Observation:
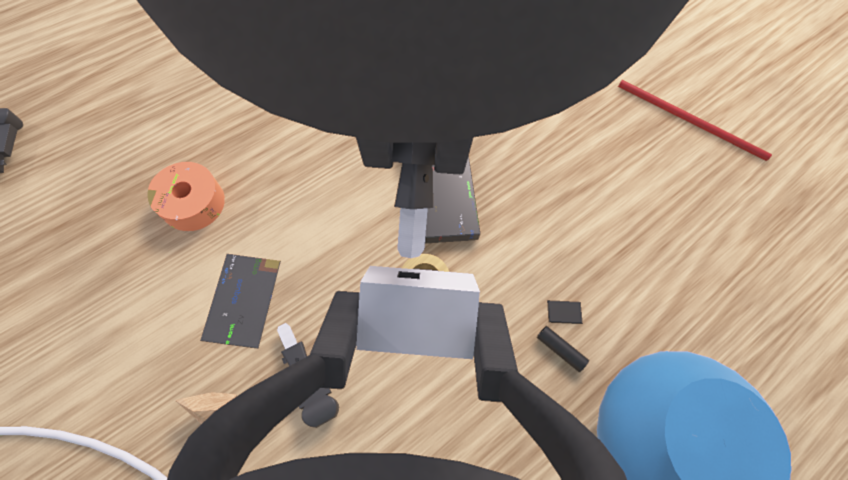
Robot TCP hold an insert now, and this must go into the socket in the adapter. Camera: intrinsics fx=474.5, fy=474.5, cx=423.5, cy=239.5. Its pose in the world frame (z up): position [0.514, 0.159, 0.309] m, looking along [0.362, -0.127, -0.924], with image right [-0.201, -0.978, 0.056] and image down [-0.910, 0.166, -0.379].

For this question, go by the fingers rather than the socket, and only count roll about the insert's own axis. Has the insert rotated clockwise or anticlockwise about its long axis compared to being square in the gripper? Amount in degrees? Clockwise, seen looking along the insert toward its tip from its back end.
30.3° clockwise
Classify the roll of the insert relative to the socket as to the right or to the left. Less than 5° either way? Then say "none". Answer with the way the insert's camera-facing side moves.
Left
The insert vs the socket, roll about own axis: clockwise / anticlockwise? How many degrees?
30.3° clockwise
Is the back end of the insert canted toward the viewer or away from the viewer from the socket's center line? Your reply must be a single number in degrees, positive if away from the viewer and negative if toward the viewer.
-0.1
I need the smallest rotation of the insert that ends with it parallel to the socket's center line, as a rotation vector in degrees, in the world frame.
[0, 0, 0]
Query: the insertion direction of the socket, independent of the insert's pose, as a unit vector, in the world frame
[-0.82, 0.22, -0.52]
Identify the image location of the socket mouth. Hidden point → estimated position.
[408, 275]
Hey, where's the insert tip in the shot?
[410, 256]
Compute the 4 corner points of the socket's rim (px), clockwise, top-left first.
[399, 271], [419, 272], [418, 279], [397, 277]
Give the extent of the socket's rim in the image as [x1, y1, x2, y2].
[397, 271, 419, 279]
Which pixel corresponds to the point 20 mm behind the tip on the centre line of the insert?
[415, 191]
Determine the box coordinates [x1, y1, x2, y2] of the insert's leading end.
[401, 254, 419, 258]
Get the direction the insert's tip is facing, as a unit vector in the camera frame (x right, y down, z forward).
[-0.08, 0.98, 0.16]
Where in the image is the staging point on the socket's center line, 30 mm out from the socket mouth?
[416, 176]
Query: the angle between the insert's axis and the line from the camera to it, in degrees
78.8
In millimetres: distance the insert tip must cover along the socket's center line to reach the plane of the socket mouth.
5.4 mm
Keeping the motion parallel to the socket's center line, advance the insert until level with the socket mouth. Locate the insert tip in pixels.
[409, 273]
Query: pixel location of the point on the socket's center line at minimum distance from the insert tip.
[410, 257]
